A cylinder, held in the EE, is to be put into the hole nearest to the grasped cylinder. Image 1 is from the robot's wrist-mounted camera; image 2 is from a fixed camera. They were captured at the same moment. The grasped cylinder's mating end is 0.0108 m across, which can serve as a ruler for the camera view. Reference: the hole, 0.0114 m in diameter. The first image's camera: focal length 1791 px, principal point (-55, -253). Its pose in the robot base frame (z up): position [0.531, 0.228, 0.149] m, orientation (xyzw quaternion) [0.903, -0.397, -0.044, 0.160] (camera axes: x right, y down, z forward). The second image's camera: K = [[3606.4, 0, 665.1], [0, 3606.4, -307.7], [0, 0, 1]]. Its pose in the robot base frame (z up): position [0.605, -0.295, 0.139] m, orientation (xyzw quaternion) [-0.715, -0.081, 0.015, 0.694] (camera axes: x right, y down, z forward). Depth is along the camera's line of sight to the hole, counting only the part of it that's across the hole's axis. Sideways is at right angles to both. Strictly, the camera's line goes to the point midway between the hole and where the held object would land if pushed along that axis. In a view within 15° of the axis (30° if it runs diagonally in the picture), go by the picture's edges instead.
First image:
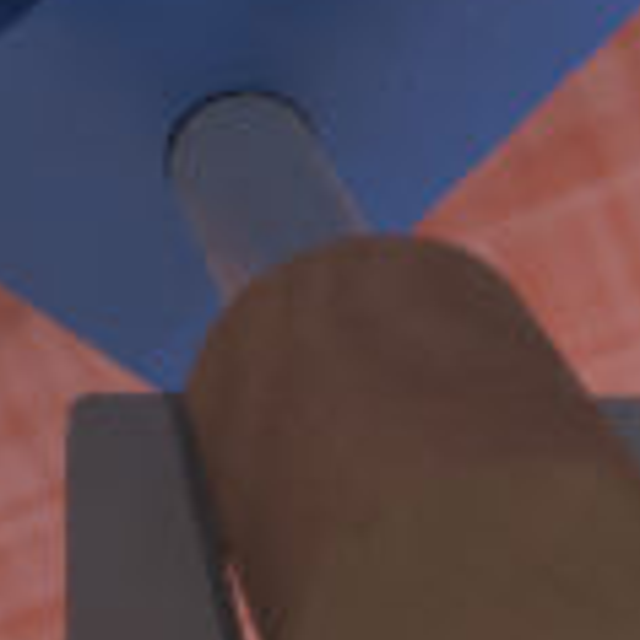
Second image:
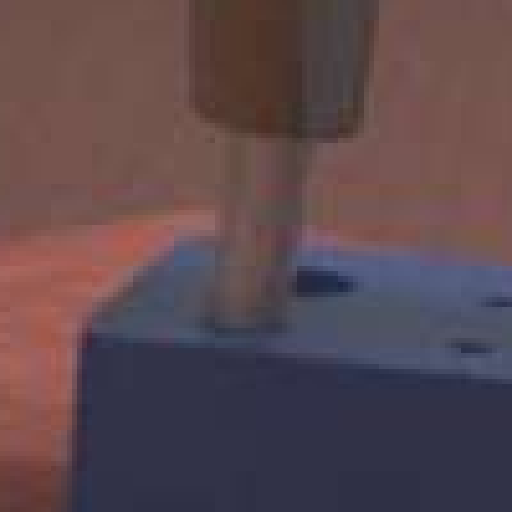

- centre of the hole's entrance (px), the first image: (240, 155)
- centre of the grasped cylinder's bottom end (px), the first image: (241, 159)
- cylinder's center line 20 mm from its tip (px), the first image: (327, 322)
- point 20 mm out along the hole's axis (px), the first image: (304, 325)
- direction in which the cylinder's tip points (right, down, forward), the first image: [-0.11, -0.30, 0.95]
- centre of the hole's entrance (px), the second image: (246, 323)
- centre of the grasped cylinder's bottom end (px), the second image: (246, 319)
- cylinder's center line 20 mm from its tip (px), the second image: (268, 169)
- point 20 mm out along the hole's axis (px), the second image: (260, 171)
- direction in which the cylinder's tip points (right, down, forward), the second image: [-0.15, 0.99, 0.07]
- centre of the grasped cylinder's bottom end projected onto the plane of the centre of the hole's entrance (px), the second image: (246, 323)
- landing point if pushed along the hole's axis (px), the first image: (239, 155)
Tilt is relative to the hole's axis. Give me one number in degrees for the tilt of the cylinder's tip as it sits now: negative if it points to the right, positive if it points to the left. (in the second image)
+3.2°
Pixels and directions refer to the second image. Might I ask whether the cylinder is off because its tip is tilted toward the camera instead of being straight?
No
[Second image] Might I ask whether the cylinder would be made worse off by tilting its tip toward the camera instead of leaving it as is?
No
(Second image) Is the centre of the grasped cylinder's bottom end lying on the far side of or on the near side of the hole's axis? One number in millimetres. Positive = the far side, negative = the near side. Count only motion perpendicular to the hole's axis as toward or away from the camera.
0.0
